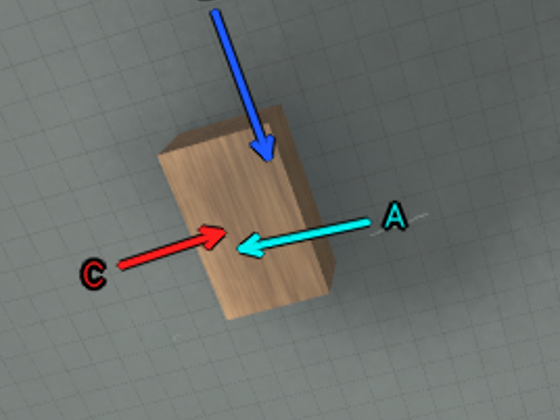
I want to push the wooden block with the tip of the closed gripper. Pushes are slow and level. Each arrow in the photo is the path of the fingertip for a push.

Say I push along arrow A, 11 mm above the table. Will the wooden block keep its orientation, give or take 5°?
No.
